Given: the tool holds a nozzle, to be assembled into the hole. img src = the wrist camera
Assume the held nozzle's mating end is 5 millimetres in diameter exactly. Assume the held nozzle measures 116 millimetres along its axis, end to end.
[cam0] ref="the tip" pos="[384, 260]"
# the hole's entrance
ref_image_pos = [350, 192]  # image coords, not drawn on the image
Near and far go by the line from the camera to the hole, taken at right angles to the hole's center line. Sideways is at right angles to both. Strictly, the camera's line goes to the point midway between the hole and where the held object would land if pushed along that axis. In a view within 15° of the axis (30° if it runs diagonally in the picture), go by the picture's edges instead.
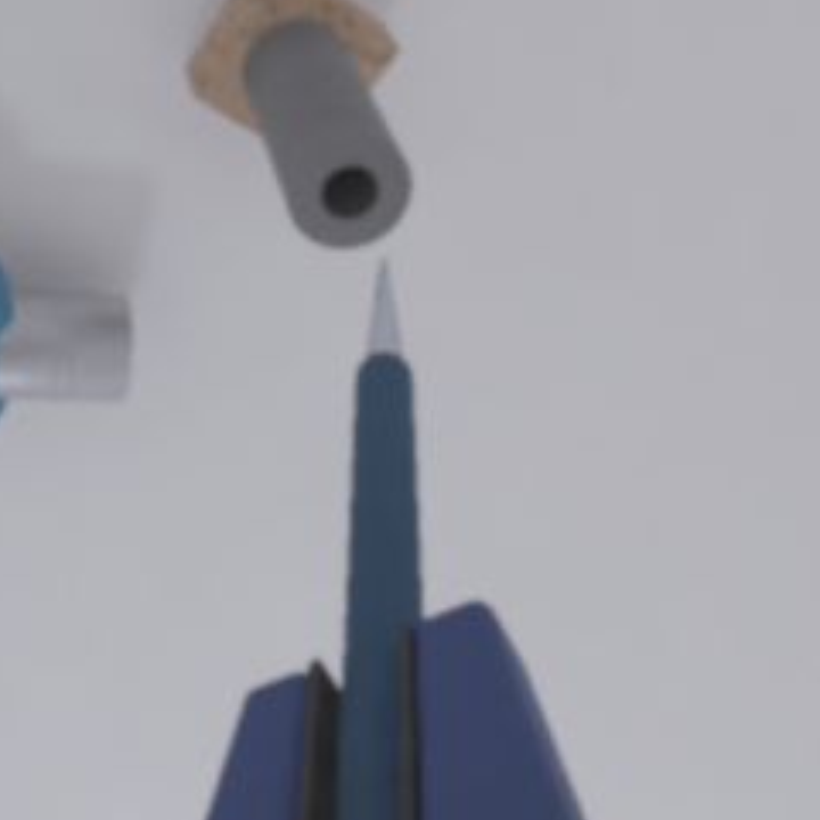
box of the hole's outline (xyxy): [320, 165, 379, 219]
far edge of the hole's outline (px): [360, 216]
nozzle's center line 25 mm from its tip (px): [384, 334]
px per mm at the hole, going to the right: 7.1
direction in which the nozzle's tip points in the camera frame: [0.00, -0.51, 0.86]
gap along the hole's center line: 0.0120 m

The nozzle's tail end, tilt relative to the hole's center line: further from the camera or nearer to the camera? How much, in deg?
14.6° nearer

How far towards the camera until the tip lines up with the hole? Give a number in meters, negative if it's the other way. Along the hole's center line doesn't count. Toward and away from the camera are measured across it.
0.0047

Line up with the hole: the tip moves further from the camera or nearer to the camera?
nearer

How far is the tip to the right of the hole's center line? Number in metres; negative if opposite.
0.0005

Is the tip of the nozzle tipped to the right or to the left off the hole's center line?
right
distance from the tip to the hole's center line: 0.0048 m
